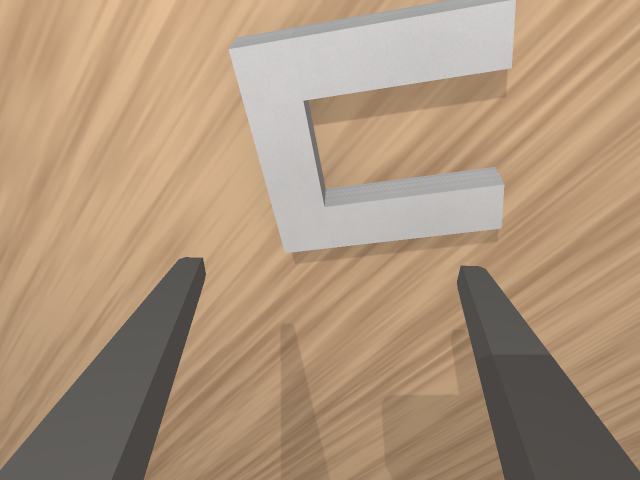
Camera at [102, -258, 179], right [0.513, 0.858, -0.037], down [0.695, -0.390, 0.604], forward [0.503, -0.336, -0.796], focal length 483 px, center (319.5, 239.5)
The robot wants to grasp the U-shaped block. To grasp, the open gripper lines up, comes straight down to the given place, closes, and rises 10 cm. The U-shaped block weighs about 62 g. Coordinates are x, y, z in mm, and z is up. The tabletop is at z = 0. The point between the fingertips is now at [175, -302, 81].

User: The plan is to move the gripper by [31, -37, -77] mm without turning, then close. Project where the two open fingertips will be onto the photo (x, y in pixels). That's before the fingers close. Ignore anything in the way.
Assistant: [222, 232] and [372, 236]

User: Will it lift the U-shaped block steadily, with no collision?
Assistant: No.

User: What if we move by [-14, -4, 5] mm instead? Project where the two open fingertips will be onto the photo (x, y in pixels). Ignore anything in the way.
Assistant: [151, 248] and [425, 256]

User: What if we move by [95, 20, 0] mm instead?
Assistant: [417, 423] and [612, 431]

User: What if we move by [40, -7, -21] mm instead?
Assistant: [275, 310] and [470, 316]

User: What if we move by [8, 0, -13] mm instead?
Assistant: [231, 254] and [460, 261]

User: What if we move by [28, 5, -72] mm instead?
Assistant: [295, 194] and [461, 198]

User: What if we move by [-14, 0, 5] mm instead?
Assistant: [164, 242] and [441, 250]

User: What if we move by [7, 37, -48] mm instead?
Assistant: [339, 143] and [548, 149]
